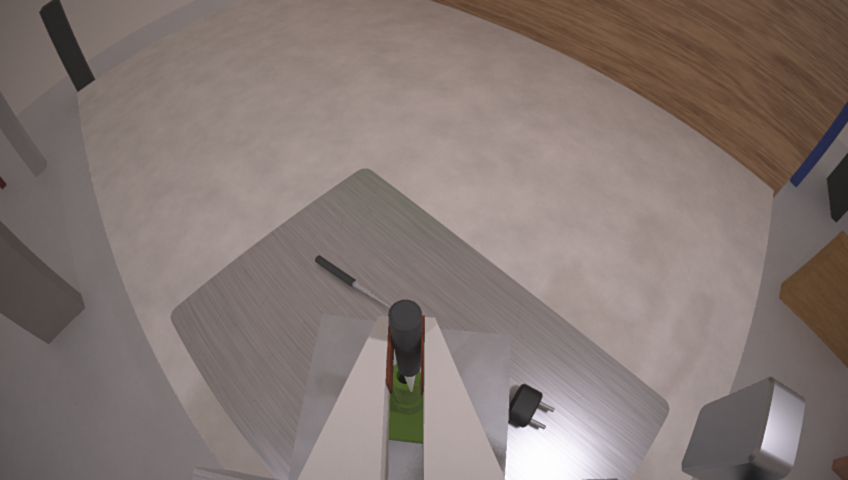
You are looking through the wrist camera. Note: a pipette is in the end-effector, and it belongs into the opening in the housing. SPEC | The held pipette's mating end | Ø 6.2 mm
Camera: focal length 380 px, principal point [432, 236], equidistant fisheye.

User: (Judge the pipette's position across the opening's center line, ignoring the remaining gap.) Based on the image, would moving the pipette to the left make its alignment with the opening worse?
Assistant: No
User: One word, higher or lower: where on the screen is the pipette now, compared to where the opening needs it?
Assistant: lower
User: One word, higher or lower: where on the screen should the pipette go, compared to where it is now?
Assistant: higher
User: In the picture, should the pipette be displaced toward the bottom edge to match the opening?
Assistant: No
